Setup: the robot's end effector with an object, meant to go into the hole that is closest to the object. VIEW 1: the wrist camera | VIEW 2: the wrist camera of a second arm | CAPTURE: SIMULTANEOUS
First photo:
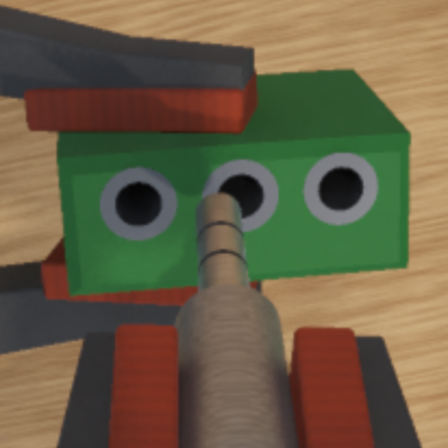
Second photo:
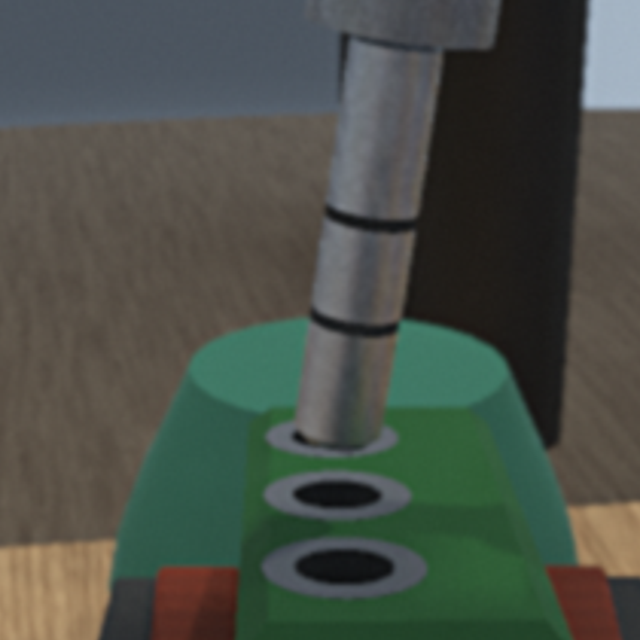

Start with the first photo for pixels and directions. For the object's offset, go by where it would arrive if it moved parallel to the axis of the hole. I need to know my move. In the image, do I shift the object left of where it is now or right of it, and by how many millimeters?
Right of it, 3.7 mm
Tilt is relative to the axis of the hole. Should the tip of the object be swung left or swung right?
It should be swung left.
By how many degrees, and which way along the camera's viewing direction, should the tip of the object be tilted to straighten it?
6° away from the camera
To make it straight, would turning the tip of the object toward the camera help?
No
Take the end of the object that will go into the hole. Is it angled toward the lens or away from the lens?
Toward the lens
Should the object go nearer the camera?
No
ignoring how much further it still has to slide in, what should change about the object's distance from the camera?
make it farther
